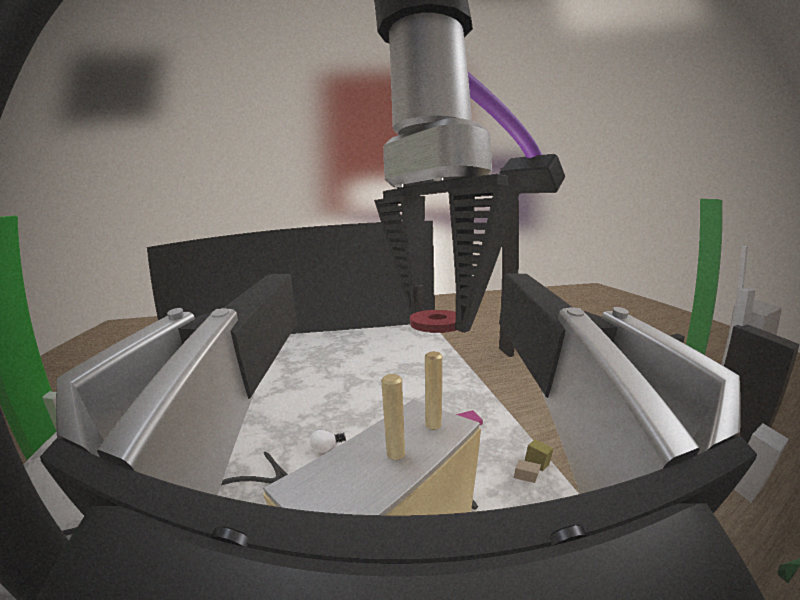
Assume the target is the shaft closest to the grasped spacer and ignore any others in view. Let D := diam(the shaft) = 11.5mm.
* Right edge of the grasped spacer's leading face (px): [464, 324]
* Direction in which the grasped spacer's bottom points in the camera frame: [0.03, 0.97, 0.22]
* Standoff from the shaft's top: 19 mm
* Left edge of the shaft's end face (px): [426, 353]
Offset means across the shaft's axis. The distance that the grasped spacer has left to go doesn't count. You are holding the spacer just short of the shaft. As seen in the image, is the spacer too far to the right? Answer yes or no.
Yes
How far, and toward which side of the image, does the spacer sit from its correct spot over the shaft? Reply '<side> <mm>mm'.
right 2mm
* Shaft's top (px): [433, 353]
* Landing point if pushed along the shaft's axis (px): [437, 352]
